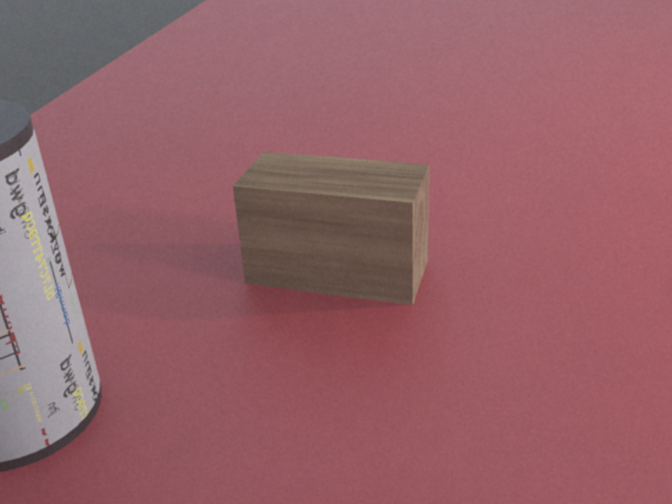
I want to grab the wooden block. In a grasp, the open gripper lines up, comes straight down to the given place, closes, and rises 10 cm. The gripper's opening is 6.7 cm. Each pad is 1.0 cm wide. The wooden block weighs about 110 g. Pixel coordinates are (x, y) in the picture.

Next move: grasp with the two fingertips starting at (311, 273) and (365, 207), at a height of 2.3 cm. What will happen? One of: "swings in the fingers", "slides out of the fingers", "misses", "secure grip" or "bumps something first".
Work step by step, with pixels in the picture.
Way in: clear.
The fingers overlap it by 3.2 cm from their tips.
Width at the pads: 4.2 cm
Once gripped, the pads press on it about 10° from head-on.
Weight: about 110 g
Center of mass: (334, 225), 0.5 cm horizontally from the middle of where it's gripped
The pads can hold that.
Answer: secure grip
